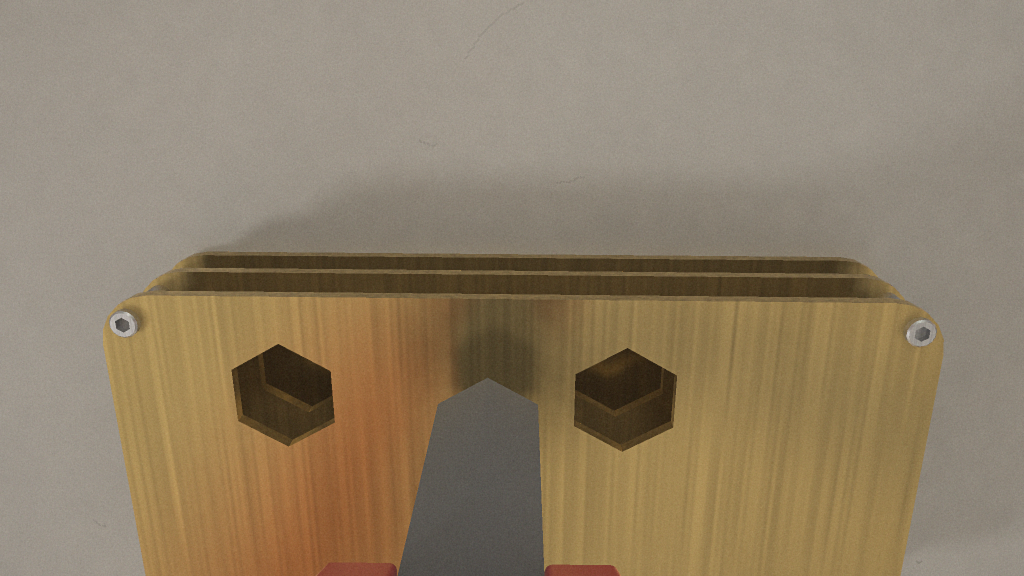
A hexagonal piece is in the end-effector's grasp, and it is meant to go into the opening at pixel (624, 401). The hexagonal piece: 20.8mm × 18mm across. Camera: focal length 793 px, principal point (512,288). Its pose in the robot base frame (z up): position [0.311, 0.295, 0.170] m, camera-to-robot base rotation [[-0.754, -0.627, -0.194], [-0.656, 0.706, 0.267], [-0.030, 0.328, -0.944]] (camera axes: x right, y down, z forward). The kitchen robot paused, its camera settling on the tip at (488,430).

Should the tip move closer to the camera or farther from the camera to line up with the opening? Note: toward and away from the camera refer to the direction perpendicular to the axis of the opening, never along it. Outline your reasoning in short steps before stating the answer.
Tip at (488,430), opening at (624,401)
Gap along the axis ≈ 12.9 mm
Pushed straight in, it lands at (492,397)
Its miss has a component of 9.5 px closer to the camera
Scale that way ≈ 4.56 px/mm
Offset = 9.5 / 4.56 = 2.1 mm
So: Farther
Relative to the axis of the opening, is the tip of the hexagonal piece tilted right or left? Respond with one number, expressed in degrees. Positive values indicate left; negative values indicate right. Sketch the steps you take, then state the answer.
Tip at (488,430)
30 mm back along its center line: (479,527)
If it were straight, that would be at (476,532)
The difference has a component of 3.6 px right
At about 6.8 px/mm, that's 3.6 / 6.8 = 0.5 mm
Its back end leans asin(0.5 / 30) = 1° that way, so its tip points left
So: +1
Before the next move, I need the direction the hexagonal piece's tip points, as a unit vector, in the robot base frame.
[-0.01, 0.03, -1.00]
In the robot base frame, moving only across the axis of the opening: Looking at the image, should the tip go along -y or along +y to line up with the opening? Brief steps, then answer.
Move right ≈ 26.1 mm, along [-0.71, -0.71, 0.00]
Move farther from the camera ≈ 2.1 mm, along [-0.71, 0.71, 0.00]
y: 26.1 × -0.71 + 2.1 × 0.71 = -17.0 mm
So: -y
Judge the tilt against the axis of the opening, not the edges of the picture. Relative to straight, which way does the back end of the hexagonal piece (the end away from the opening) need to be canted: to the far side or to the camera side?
Far side
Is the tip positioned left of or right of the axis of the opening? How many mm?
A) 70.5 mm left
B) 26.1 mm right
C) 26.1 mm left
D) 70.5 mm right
C
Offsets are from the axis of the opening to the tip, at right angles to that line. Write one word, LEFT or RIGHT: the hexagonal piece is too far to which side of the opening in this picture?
LEFT
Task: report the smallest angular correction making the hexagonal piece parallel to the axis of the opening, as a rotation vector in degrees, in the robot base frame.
[-2, 0, 0]
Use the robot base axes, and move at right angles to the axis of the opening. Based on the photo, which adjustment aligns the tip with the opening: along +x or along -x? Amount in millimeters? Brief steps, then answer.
Move right ≈ 26.1 mm, along [-0.71, -0.71, 0.00]
Move farther from the camera ≈ 2.1 mm, along [-0.71, 0.71, 0.00]
x: 26.1 × -0.71 + 2.1 × -0.71 = -20.0 mm
So: 20.0 mm -x
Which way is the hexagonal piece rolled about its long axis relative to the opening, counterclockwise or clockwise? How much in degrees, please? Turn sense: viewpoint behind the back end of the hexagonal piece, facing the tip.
0 degrees
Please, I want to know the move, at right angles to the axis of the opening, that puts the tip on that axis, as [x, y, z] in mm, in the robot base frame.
[-20.0, -16.9, 0.0]
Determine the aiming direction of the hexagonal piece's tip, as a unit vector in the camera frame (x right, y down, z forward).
[0.01, -0.30, 0.95]
